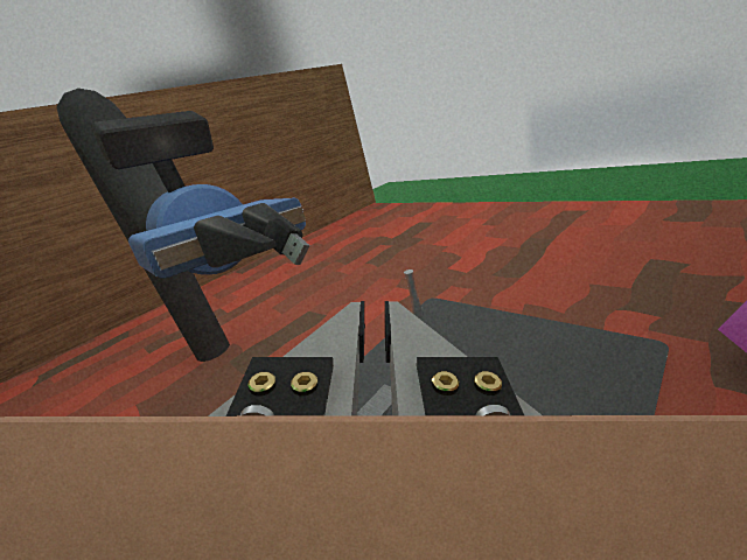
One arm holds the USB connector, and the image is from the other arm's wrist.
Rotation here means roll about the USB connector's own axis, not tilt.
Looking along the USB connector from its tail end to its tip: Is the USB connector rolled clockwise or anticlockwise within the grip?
anticlockwise
